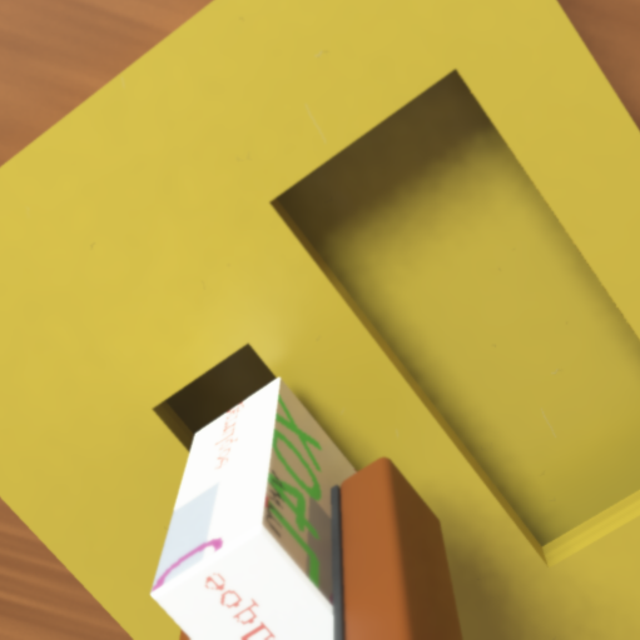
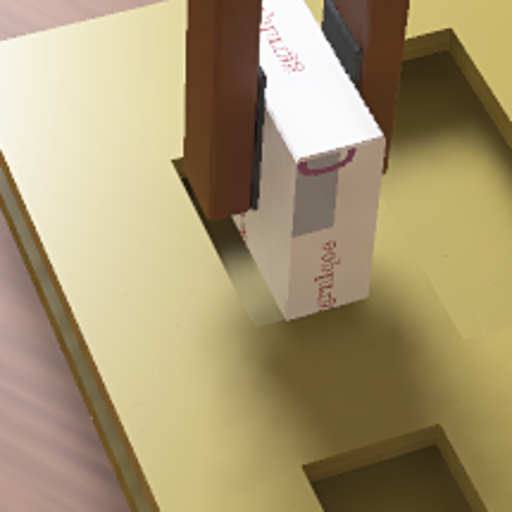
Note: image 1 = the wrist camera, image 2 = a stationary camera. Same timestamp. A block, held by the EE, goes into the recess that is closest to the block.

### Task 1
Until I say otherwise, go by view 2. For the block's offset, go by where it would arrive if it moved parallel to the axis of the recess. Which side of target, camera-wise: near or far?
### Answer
Near.

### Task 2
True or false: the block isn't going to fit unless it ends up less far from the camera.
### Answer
False

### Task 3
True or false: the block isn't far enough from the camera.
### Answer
True

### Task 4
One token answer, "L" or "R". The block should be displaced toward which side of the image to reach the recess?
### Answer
L
